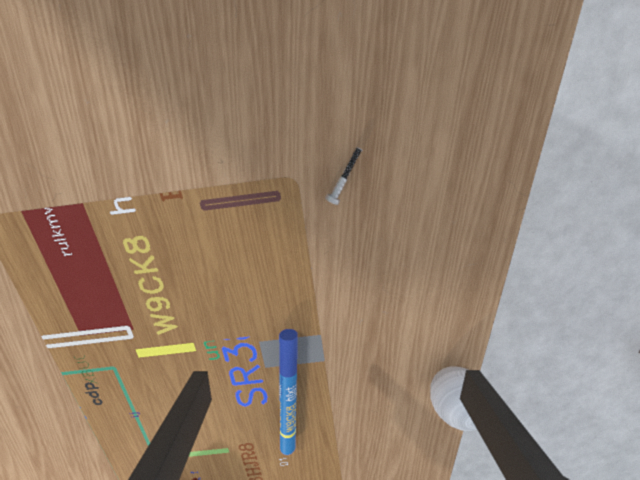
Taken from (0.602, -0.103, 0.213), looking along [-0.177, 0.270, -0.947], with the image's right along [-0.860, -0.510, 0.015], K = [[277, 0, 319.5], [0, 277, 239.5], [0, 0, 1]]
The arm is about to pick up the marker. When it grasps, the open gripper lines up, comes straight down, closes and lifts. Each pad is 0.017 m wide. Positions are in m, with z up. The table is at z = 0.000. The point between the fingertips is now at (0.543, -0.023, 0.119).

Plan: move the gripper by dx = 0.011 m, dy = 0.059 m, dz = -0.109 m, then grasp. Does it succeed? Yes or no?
No

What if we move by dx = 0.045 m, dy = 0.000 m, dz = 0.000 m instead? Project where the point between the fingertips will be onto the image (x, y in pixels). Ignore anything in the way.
(242, 342)

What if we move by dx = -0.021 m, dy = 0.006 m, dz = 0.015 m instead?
(375, 446)
